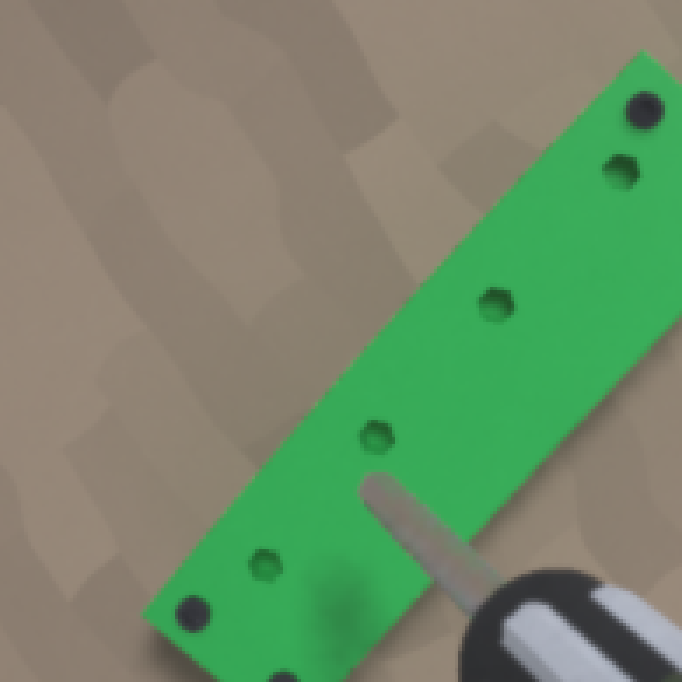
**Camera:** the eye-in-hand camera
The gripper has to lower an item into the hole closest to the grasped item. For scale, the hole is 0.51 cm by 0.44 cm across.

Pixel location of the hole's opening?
(376,437)
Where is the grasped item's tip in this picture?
(376,489)
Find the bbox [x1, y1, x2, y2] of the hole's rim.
[358, 419, 395, 455]
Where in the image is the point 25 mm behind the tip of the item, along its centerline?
(438,550)
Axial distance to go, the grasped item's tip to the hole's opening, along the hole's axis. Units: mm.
Unclear when looking along the axis: probably 31 to 54 mm. A look from the side would settle it.
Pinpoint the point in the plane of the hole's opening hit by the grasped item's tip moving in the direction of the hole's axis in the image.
(414,418)
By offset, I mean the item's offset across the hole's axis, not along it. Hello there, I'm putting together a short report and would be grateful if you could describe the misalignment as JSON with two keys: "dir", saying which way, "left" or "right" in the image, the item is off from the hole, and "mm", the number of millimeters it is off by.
{"dir": "right", "mm": 5}
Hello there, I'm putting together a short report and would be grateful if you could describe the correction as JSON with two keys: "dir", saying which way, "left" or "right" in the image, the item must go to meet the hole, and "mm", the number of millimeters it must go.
{"dir": "left", "mm": 5}
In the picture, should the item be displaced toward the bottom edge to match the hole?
Yes
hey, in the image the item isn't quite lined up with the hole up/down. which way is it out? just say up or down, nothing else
up
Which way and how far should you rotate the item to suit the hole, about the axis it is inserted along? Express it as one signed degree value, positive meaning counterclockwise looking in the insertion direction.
-12°
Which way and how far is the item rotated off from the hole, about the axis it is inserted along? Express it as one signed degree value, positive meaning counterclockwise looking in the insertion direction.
+12°
